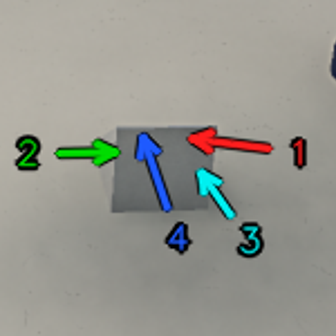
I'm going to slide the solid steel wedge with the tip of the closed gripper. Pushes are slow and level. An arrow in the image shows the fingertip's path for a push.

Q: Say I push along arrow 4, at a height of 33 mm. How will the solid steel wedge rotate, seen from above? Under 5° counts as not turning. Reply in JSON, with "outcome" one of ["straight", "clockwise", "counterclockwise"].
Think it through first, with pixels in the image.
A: The push goes from [167, 207] to [143, 137].
In the image, it goes mostly up.
The center of mass is at [152, 159]. Projected to the push's height, it's at [155, 129].
The push's line passes left of the center of mass.
Pushing up, left of the center of mass, turns it clockwise.
Answer: {"outcome": "clockwise"}
